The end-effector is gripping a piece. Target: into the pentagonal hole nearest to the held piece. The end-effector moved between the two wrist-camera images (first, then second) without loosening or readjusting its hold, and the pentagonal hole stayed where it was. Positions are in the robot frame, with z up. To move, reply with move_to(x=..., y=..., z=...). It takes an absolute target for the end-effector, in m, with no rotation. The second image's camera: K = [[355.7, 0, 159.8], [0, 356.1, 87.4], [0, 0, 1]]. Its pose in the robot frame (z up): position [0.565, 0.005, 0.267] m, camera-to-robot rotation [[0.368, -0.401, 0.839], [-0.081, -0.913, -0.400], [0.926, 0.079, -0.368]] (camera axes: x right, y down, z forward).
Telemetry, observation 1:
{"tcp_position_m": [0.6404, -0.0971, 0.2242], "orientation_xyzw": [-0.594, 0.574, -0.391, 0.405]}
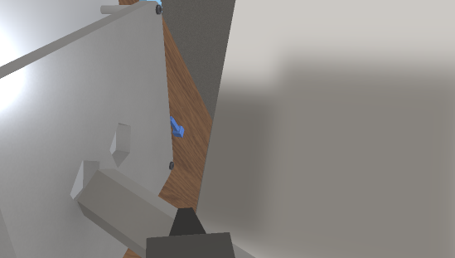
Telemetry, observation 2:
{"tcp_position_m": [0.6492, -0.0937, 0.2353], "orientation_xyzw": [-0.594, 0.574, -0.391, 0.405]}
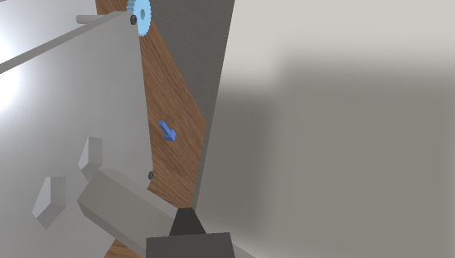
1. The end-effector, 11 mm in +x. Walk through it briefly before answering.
Now at [0.6492, -0.0937, 0.2353]
Move by [0.0110, 0.0000, 0.0000]
x: 0.6492 + 0.0110 = 0.6602
y: -0.0937 + 0.0000 = -0.0937
z: 0.2353 + 0.0000 = 0.2353
Answer: move_to(x=0.6602, y=-0.0937, z=0.2353)
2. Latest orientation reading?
[-0.594, 0.574, -0.391, 0.405]
